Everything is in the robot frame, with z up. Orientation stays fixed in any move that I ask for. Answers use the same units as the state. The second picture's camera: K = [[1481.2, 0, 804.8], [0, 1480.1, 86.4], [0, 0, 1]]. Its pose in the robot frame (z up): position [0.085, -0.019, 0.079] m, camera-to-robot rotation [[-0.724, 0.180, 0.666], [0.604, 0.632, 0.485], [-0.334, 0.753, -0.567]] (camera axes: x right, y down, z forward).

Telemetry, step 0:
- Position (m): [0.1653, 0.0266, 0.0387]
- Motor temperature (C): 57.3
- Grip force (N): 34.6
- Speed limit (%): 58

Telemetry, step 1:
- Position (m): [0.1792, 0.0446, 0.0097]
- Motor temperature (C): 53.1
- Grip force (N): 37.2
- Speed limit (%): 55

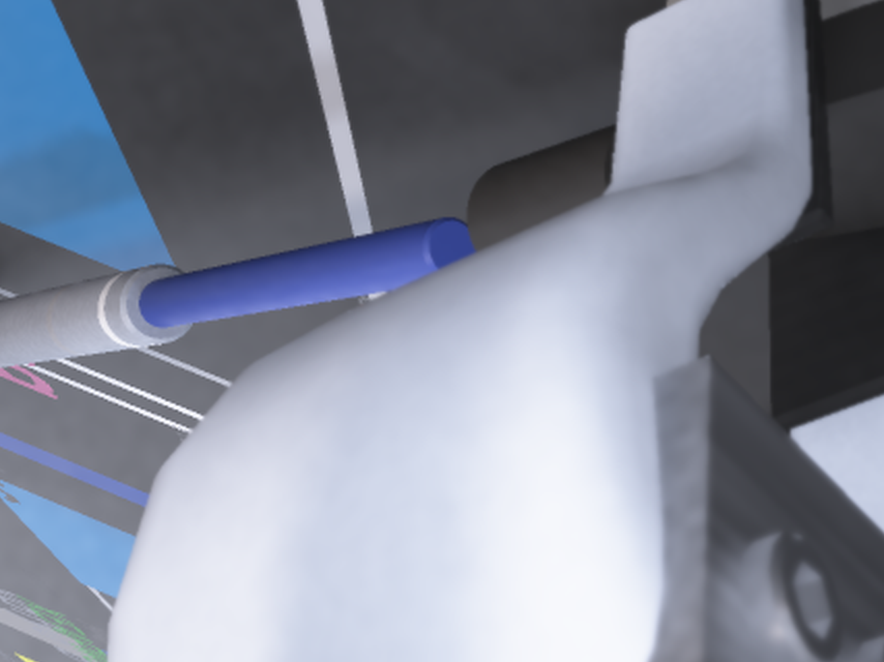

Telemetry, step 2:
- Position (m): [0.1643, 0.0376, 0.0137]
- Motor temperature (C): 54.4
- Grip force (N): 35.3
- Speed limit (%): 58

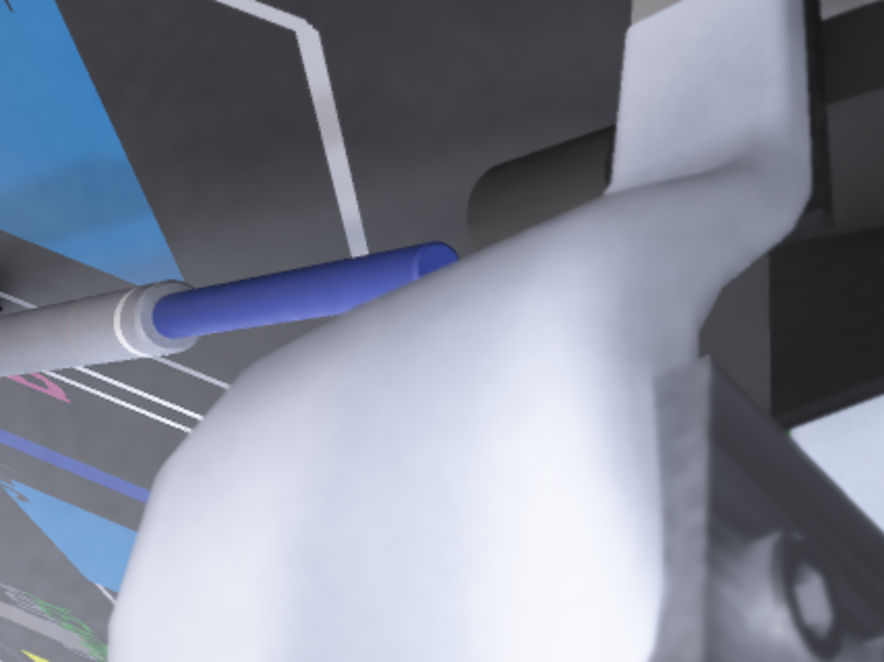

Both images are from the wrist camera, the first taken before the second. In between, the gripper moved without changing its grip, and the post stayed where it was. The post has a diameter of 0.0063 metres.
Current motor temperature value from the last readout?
54.4 C
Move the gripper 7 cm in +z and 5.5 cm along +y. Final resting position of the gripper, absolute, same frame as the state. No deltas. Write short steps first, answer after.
Now at [0.1643, 0.0376, 0.0137]
Move by [0.0000, 0.0550, 0.0700]
x: 0.1643 + 0.0000 = 0.1643
y: 0.0376 + 0.0550 = 0.0926
z: 0.0137 + 0.0700 = 0.0837
=> [0.1643, 0.0926, 0.0837]
